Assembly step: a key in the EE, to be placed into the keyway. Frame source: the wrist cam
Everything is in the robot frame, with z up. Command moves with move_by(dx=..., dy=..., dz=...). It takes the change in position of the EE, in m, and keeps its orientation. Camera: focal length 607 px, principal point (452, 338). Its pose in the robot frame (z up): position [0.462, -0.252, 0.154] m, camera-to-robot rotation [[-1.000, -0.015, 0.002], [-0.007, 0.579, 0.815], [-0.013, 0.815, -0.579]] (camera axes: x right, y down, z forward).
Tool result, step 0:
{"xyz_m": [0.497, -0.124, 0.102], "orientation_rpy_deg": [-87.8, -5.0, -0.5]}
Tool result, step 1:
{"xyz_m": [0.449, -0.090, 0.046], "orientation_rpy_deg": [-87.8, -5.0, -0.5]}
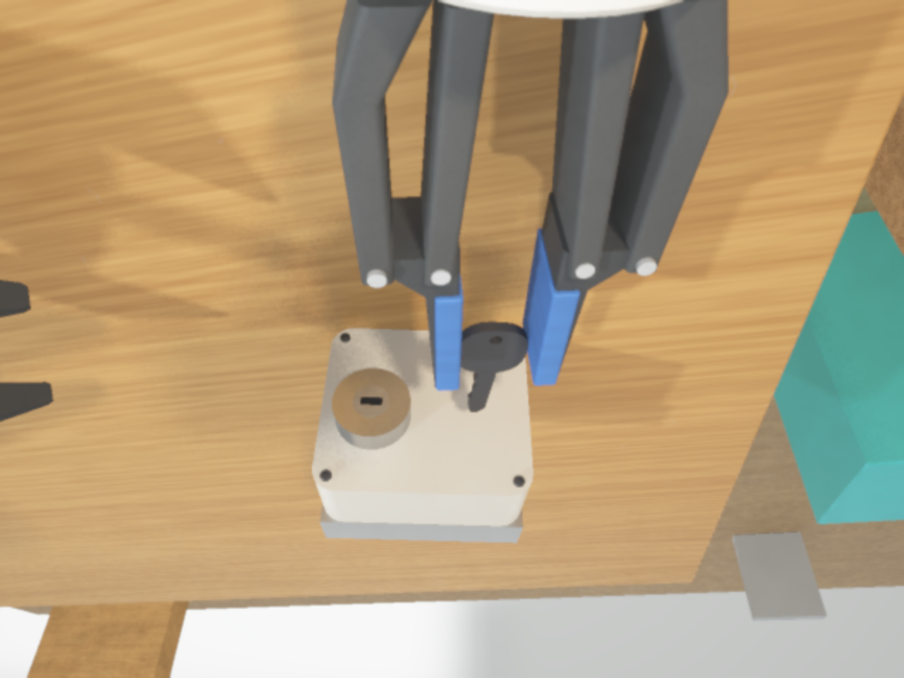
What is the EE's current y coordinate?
-0.090 m

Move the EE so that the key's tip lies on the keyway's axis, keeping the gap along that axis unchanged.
move_by(dx=0.038, dy=-0.001, dz=-0.004)

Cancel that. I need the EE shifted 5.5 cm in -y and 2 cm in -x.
move_by(dx=-0.020, dy=-0.055, dz=0.000)
